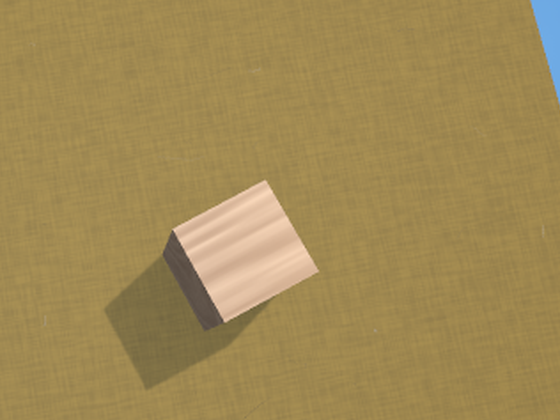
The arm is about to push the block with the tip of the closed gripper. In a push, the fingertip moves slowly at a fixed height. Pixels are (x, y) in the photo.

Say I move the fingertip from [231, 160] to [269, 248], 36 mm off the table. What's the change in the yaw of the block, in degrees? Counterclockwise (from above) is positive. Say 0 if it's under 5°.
-51
